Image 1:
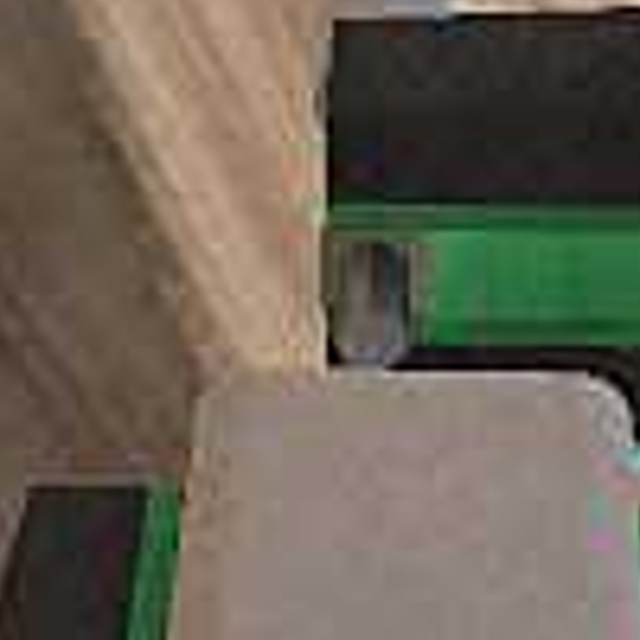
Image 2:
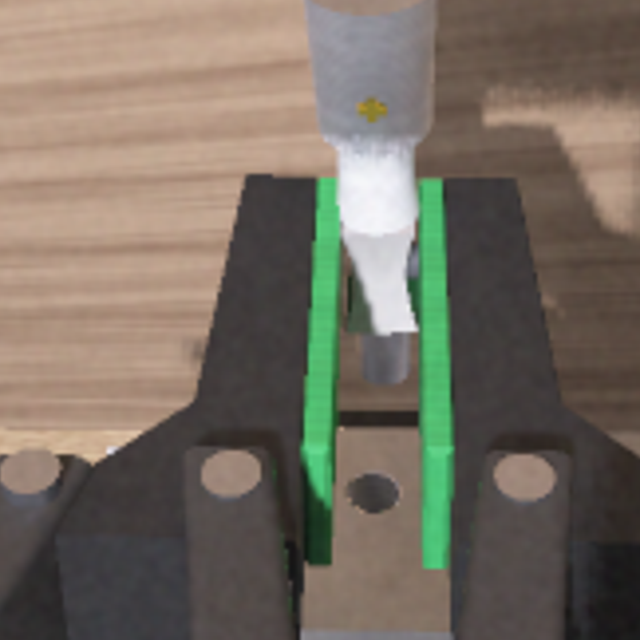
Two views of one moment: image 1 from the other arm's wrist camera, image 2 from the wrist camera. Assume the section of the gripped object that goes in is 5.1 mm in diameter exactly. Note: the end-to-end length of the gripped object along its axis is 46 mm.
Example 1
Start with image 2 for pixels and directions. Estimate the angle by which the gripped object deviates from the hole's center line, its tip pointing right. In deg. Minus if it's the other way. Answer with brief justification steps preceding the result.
Tip at (384, 368)
30 mm back along its center line: (374, 125)
If it were straight, that would be at (387, 126)
The difference has a component of 12.7 px left
At about 10.96 px/mm, that's 12.7 / 10.96 = 1.2 mm
Its tail end leans asin(1.2 / 30) = 2° that way, so its tip points right
Answer: 2
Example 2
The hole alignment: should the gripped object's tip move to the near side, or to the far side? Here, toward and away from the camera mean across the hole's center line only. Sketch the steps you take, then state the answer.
Image 2: tip at (384, 368), hole at (373, 491)
Image 1: tip at (372, 342), hole at (344, 504)
Let g be the gap along the axis, d the offset away from image 2's camera, and s the offset to the right in image 2
s ≈ 1.0 mm
In image 2 it looks 11.8 mm out along the axis: 0.67 g + 0.74 d = 11.8
In image 1 it looks 1.4 mm across the axis (right is positive): -1.0 d + 0.04 s = 1.4
Solving: g = 19.1 mm, d = -1.4 mm
Answer: Far side
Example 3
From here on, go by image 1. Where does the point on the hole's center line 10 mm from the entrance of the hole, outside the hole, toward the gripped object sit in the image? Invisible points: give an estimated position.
(349, 408)
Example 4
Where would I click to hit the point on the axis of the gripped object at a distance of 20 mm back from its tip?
(378, 179)
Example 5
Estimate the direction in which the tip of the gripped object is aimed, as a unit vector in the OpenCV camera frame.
[-0.02, 0.56, -0.83]
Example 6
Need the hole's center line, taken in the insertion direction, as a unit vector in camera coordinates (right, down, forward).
[-0.02, 0.53, -0.85]
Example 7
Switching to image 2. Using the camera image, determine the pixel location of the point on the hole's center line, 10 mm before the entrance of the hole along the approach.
(373, 423)
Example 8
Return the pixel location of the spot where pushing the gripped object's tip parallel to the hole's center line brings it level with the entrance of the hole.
(382, 501)
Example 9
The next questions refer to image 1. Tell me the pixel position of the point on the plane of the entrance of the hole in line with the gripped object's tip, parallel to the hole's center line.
(365, 517)
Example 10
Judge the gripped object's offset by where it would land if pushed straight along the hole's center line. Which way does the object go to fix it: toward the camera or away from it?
Toward the camera, 1.0 mm.
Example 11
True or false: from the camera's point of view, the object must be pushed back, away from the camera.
False
